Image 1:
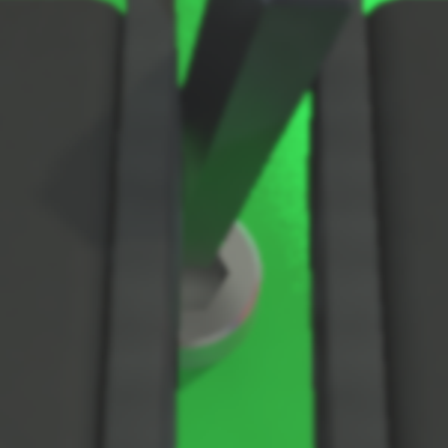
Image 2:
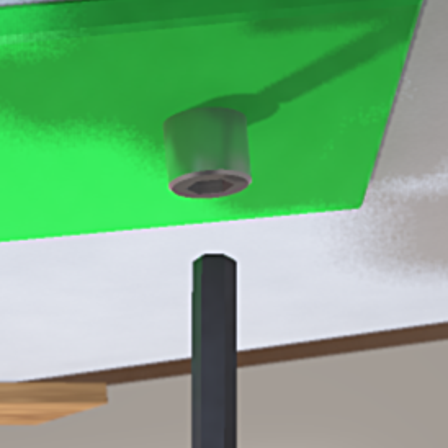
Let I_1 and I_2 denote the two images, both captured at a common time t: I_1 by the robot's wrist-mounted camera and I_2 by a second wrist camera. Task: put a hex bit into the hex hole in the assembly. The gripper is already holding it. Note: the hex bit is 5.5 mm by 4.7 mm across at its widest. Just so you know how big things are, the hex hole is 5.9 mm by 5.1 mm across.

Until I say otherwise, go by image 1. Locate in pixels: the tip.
(187, 229)

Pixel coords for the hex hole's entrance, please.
(185, 271)

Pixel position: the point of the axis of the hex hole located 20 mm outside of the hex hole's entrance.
(178, 187)

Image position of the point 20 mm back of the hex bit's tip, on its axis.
(214, 163)

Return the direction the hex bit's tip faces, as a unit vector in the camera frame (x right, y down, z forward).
[-0.10, 0.19, 0.98]

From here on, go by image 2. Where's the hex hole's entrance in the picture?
(210, 186)

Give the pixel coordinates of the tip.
(214, 259)

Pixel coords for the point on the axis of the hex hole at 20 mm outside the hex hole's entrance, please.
(225, 354)

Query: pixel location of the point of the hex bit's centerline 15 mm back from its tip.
(214, 382)

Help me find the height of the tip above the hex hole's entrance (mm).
8.5

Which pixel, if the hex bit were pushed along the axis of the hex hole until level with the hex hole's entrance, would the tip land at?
(208, 188)

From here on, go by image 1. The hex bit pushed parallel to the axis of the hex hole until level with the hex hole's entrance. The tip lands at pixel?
(189, 262)

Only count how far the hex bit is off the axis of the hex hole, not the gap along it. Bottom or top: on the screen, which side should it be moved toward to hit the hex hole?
bottom

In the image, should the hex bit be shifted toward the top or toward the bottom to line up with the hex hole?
Toward the bottom

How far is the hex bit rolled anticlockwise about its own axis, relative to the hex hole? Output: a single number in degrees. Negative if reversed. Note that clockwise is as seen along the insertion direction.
1.4

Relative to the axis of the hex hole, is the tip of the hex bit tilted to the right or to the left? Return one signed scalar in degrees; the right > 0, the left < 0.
-4.9

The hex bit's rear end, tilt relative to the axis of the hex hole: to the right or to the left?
Right

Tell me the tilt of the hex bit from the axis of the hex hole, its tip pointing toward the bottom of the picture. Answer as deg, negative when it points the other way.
-5.1

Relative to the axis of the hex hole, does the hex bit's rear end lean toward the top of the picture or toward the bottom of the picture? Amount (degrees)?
5.1° down

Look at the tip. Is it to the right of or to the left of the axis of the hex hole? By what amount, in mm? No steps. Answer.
0.3 mm right
